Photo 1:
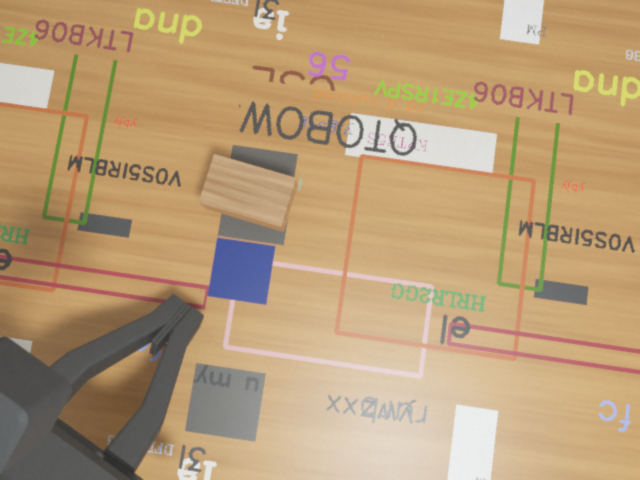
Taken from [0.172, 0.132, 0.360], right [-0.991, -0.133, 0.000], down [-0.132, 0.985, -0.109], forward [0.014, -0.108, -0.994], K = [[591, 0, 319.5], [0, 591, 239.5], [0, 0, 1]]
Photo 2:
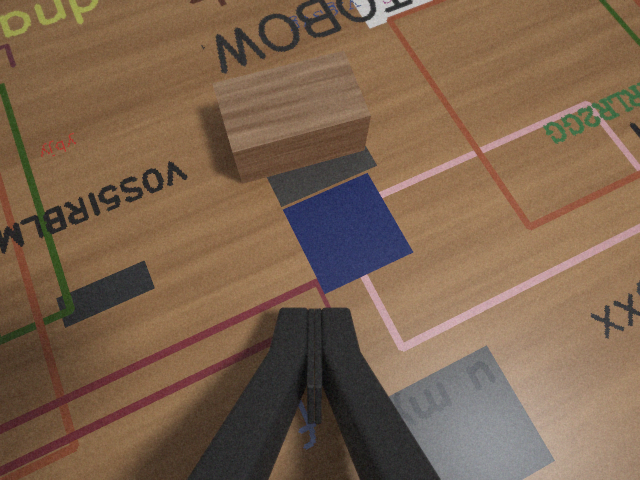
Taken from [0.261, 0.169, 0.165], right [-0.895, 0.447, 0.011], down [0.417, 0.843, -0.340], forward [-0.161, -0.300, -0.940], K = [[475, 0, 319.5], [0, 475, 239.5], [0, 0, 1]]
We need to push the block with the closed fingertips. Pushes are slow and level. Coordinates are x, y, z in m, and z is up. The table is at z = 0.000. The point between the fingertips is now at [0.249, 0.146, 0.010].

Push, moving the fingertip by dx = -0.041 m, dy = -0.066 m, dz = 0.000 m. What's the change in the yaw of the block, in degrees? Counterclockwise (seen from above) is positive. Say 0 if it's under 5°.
24

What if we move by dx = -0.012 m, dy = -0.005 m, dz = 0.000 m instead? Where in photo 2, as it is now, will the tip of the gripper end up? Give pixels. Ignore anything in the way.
[340, 295]
